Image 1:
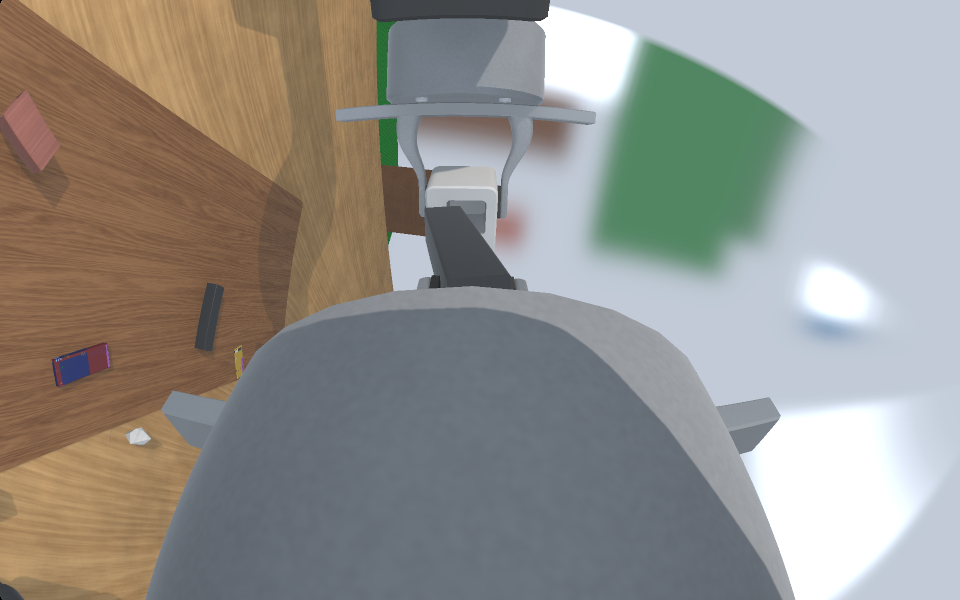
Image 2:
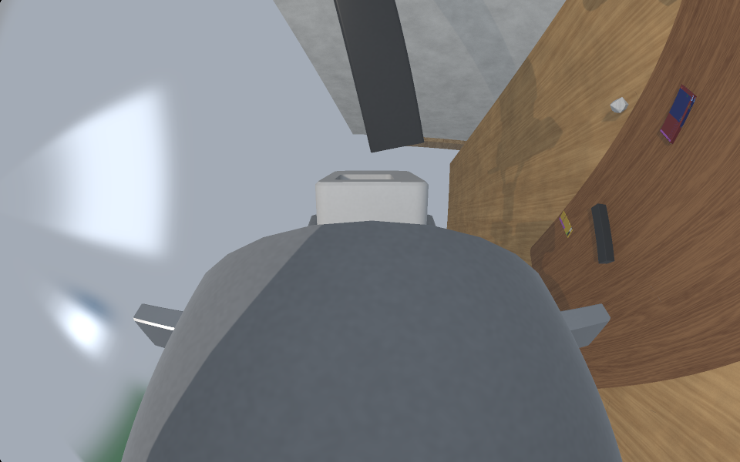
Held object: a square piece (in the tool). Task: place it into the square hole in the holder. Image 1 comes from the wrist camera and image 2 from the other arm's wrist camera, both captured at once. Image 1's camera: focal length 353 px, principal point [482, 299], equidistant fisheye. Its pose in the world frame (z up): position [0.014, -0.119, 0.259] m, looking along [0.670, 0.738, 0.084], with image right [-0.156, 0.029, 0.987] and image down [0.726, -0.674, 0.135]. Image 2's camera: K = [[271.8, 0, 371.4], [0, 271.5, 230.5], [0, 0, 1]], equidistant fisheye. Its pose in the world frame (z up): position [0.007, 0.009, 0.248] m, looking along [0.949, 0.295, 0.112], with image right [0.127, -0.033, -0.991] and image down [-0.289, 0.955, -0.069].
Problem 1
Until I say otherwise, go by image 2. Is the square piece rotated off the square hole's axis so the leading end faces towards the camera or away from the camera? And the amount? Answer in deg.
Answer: Away, 14°
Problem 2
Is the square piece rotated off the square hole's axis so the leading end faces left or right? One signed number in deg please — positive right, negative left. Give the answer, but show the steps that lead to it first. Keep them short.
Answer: Leading end at [395, 141]
30 mm back along its center line: [374, 44]
If it were straight, that would be at [395, 48]
The difference has a component of 21.4 px left
At about 3.45 px/mm, that's 21.4 / 3.45 = 6.2 mm
Its tail end leans asin(6.2 / 30) = 12° that way, so its leading end points right
=> 12
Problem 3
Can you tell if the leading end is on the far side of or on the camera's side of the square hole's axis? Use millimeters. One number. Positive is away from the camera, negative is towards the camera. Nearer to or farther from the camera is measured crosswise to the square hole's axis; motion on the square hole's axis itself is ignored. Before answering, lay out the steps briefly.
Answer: Image 2: leading end at [395, 141], square hole at [365, 176]
Image 1: leading end at [443, 224], square hole at [466, 217]
Let g be the gap along the axis, d the offset away from image 2's camera, and s the offset to the right in image 2
s ≈ 9.2 mm
In image 2 it looks 10.6 mm out along the axis: 1.0 g + 0.09 d - 0.01 s = 10.6
In image 1 it looks 3.3 mm out along the axis: 0.49 g + 0.87 d + 0.02 s = 3.3
Solving: g = 10.9 mm, d = -2.6 mm
=> -2.6
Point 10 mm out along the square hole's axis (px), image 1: [465, 229]
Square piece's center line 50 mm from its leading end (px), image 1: [465, 273]
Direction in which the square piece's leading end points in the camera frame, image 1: [-0.22, -0.47, 0.85]
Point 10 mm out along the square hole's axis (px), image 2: [364, 144]
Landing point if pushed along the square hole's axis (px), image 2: [394, 177]
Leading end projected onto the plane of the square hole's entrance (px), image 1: [445, 211]
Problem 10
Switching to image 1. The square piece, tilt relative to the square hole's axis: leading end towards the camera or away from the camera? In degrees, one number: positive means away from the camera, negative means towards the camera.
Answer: 15
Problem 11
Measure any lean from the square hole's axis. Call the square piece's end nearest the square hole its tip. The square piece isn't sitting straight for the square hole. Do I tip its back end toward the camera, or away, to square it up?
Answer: Away
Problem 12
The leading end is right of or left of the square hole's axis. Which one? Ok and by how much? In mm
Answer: Left, 9.4 mm
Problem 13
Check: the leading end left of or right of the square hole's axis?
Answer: Left
